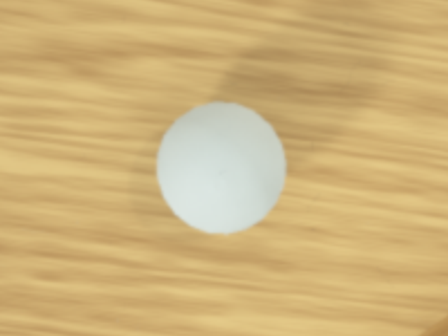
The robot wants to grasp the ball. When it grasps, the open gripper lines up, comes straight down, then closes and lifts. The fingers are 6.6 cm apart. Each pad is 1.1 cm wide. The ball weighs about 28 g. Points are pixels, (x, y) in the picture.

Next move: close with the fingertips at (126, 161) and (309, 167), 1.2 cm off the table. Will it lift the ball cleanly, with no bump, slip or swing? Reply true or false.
true
